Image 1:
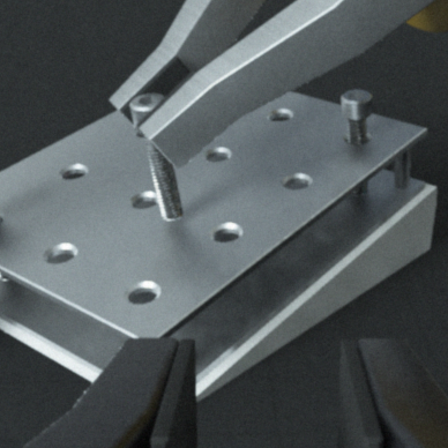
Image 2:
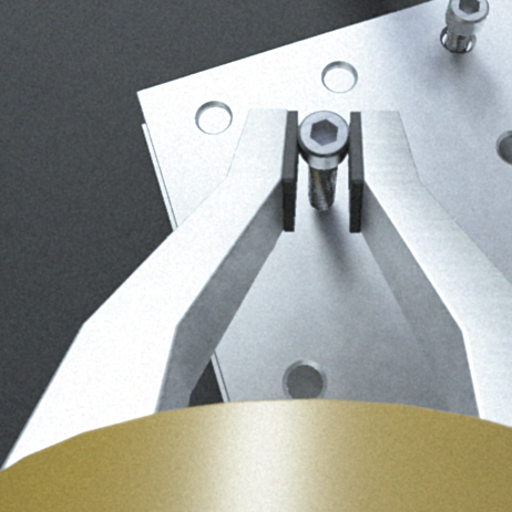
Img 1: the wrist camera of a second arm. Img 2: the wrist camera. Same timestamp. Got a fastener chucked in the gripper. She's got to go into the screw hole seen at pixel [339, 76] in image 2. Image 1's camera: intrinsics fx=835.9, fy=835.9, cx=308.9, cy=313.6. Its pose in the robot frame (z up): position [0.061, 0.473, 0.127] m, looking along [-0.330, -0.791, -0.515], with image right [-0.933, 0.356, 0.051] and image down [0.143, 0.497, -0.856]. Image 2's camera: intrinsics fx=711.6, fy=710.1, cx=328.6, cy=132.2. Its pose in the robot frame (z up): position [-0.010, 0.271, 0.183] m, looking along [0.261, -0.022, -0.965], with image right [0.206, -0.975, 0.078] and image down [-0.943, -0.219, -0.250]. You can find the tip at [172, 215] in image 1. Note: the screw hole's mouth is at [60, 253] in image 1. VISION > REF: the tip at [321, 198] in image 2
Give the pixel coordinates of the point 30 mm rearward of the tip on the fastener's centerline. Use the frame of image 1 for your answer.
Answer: [150, 113]

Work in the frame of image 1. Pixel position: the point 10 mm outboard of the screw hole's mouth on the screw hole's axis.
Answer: [50, 221]

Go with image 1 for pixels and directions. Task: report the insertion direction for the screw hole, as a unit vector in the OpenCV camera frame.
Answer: [0.06, 0.77, 0.63]

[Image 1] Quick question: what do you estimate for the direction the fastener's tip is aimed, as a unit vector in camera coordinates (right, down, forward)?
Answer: [0.08, 0.77, 0.63]

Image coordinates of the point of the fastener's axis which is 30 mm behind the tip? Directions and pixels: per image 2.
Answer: [323, 140]

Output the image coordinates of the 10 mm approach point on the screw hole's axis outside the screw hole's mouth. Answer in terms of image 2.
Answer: [340, 55]

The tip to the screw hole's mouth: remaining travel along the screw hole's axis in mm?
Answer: 2 mm

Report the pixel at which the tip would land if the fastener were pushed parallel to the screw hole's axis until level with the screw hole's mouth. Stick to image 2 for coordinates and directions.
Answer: [321, 201]

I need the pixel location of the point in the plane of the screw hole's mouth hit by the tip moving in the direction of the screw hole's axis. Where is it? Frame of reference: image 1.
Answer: [173, 221]

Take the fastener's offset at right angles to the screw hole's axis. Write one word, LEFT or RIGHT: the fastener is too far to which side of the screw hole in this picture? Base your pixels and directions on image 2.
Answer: LEFT

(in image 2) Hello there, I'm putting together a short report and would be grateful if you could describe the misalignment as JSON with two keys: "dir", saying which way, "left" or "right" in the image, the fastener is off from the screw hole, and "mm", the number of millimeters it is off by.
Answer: {"dir": "left", "mm": 3}

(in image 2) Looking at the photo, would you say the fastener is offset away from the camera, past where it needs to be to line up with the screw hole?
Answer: No

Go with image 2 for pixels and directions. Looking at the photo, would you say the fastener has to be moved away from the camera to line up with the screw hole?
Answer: Yes
